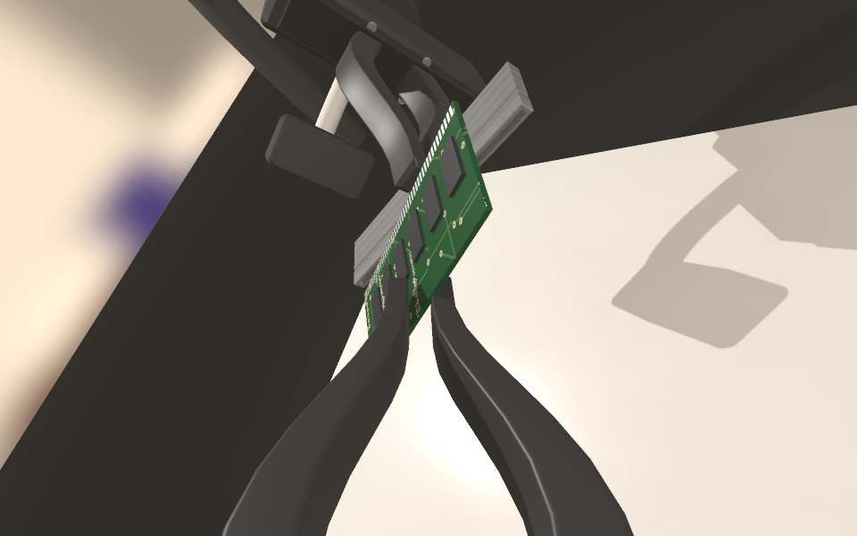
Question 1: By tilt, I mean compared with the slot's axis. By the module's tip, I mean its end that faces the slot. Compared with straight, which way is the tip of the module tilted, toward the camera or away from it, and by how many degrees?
Toward the camera, 4°
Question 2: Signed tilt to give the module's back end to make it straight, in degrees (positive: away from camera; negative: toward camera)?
-4°
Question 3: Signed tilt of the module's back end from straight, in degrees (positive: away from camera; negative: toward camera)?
+4°
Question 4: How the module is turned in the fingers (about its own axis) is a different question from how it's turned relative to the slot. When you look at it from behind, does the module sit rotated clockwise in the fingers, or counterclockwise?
clockwise
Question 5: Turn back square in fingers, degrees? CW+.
-21°
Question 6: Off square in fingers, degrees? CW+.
+21°
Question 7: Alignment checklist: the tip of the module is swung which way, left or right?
left
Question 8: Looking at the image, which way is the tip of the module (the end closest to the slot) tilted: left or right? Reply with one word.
left
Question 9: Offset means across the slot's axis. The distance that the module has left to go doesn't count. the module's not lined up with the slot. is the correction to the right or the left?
to the right
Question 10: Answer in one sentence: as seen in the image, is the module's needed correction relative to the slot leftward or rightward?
Its needed correction is rightward.
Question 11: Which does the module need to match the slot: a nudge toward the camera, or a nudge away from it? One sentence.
It needs a nudge away from the camera.
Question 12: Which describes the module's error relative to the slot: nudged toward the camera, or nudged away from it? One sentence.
It's nudged toward the camera.
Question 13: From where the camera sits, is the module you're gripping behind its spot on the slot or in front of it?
In front
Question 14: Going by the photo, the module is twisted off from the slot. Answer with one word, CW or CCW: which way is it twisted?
CCW
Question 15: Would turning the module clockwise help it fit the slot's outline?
Yes.
